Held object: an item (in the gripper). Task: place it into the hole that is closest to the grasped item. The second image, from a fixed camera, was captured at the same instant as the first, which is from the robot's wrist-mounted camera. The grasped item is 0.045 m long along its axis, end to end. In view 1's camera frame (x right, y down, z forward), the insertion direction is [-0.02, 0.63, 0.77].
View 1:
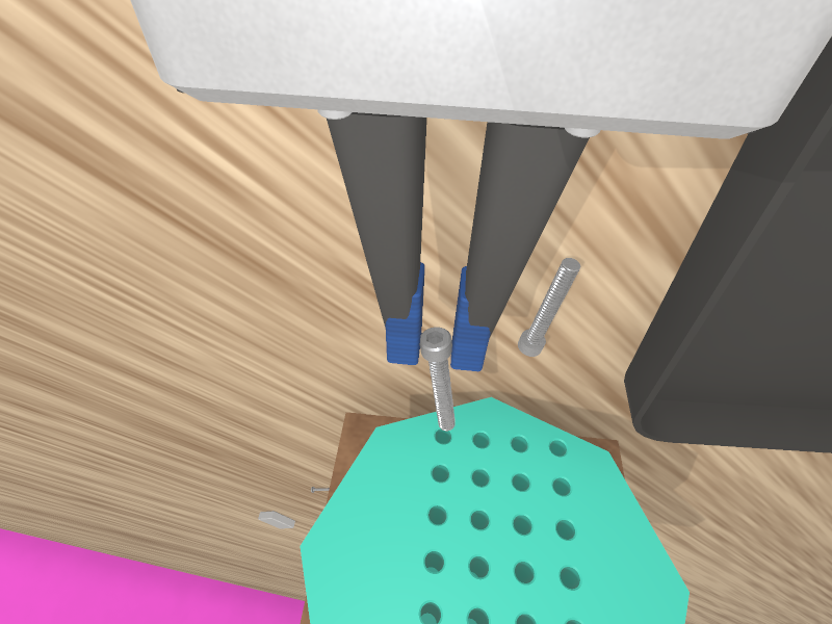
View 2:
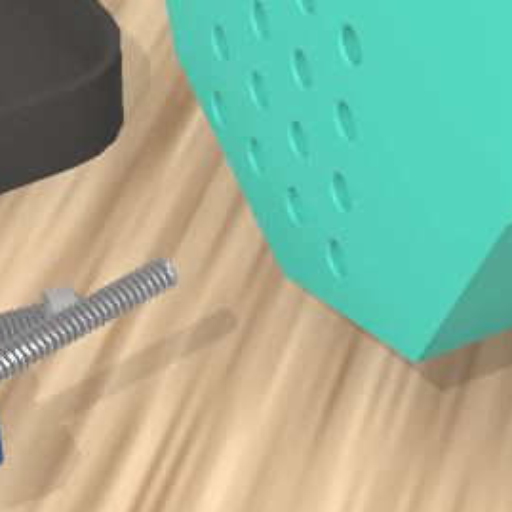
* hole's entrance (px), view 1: [440, 472]
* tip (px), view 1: [446, 424]
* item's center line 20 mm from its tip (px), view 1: [442, 390]
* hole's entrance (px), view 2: [340, 192]
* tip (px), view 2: [168, 270]
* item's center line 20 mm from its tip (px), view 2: [68, 325]
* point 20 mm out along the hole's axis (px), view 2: [237, 225]
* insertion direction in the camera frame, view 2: [0.87, -0.29, 0.40]
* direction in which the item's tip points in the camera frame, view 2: [0.79, -0.44, 0.43]
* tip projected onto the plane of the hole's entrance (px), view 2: [339, 215]
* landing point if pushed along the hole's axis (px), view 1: [441, 460]

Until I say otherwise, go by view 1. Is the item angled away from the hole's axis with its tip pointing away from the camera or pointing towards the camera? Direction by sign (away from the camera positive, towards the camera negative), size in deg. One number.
-4.7

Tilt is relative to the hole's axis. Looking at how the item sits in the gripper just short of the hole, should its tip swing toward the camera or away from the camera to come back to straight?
Its tip should swing 4.7° away from the camera.

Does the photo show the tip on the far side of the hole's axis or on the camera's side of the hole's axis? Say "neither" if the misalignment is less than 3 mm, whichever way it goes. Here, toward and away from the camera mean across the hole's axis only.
far side

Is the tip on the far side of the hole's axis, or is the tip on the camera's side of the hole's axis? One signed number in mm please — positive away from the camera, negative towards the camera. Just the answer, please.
5.1

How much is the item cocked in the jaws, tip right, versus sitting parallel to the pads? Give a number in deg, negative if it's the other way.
8.7

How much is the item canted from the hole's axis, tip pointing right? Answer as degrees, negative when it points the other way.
9.1

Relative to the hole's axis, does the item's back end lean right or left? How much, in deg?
9.1 deg left

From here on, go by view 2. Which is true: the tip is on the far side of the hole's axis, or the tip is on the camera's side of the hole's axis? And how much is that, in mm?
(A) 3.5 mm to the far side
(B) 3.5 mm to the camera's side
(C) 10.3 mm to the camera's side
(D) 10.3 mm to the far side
A

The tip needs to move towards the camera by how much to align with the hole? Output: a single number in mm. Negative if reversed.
3.5
